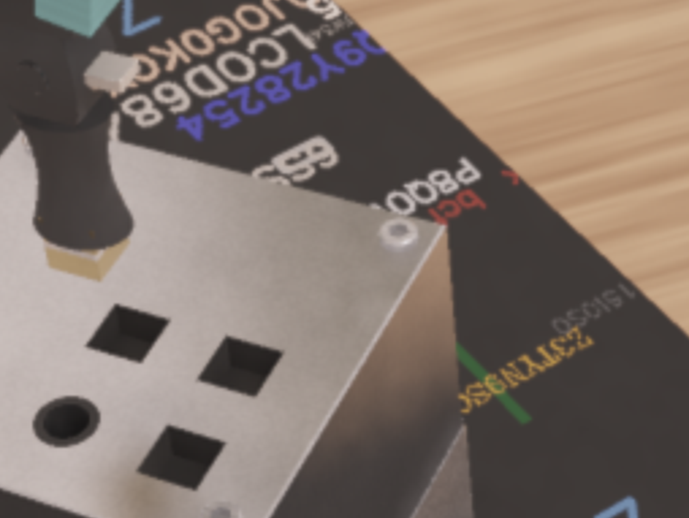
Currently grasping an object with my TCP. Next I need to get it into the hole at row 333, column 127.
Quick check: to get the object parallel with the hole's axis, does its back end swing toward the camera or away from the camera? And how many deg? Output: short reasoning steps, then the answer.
If it were straight, the object would be seen about 47° from end-on
It's seen about 49° from end-on
Its back end leans 49 - 47 = 2° away from the camera, so its leading end points toward the camera
=> Toward, 2°

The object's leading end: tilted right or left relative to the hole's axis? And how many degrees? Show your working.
Leading end at (89, 257)
30 mm back along its center line: (59, 93)
If it were straight, that would be at (57, 98)
The difference has a component of 3.2 px right
At about 7.4 px/mm, that's 3.2 / 7.4 = 0.4 mm
Its back end leans asin(0.4 / 30) = 1° that way, so its leading end points left
=> Left, 1°

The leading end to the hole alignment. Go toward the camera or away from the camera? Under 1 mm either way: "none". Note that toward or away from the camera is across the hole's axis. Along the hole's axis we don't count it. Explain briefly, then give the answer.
Leading end at (89, 257), hole at (127, 333)
Gap along the axis ≈ 23.5 mm
Pushed straight in, it lands at (112, 370)
Its miss has a component of 33.6 px toward the camera
Scale that way ≈ 4.78 px/mm
Offset = 33.6 / 4.78 = 7.0 mm
=> Away

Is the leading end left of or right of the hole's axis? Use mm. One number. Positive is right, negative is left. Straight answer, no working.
-3.3

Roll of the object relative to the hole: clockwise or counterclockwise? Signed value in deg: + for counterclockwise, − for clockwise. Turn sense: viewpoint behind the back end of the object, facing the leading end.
0
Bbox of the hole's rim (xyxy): [83, 303, 171, 364]
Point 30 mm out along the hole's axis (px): (99, 187)
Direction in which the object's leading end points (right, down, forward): [0.11, 0.78, 0.62]
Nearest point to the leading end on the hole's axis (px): (105, 219)
